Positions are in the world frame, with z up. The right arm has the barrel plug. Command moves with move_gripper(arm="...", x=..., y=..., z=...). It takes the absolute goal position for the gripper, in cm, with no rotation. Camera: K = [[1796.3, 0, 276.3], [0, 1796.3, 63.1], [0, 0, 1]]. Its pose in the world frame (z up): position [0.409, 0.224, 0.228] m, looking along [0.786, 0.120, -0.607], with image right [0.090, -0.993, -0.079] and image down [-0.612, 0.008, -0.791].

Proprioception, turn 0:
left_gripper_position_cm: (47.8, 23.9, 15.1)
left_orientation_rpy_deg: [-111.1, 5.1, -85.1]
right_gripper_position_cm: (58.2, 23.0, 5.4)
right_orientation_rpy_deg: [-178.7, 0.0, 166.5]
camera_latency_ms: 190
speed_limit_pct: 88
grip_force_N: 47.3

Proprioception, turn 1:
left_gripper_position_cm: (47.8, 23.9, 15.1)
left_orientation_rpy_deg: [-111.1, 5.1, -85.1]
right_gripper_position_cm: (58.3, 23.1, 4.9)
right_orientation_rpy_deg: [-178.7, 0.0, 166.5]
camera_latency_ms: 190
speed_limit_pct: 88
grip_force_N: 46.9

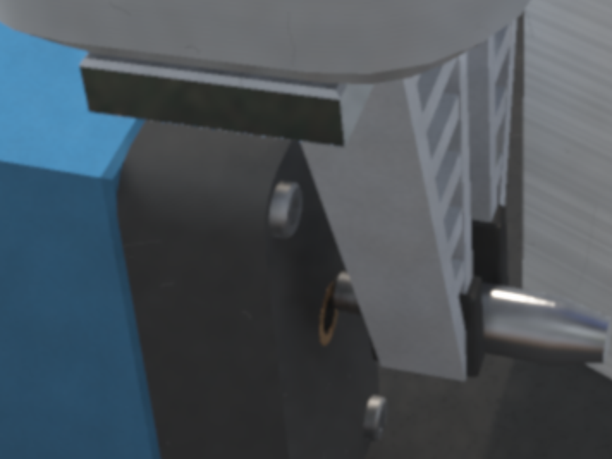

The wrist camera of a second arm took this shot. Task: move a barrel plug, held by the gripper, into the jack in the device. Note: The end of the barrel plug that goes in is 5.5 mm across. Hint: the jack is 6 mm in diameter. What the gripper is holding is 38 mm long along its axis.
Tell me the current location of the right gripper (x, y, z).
(58.3, 23.1, 4.9)

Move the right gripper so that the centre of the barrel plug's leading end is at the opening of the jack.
move_gripper(arm="right", x=58.1, y=23.2, z=4.7)

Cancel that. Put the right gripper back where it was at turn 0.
move_gripper(arm="right", x=58.2, y=23.0, z=5.4)

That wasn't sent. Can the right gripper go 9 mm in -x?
move_gripper(arm="right", x=57.4, y=23.1, z=4.9)
